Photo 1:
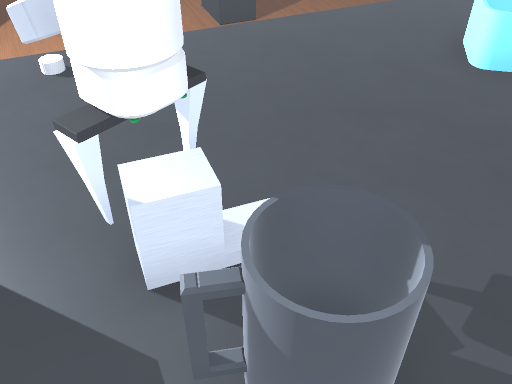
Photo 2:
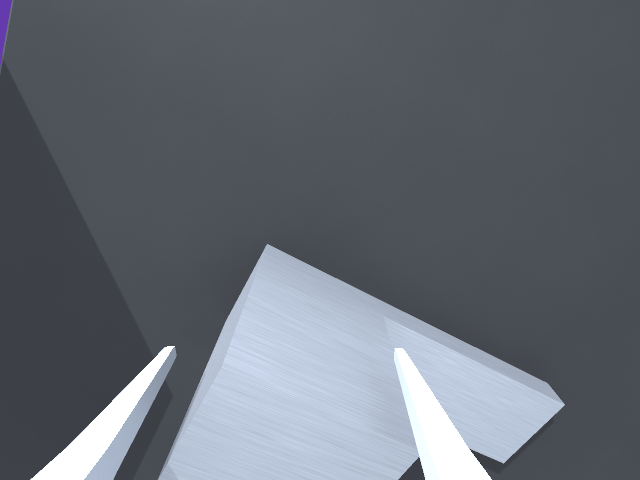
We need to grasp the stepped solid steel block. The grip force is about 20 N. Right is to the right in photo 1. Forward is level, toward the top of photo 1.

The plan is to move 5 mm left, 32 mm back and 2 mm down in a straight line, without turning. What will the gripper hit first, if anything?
The stepped solid steel block
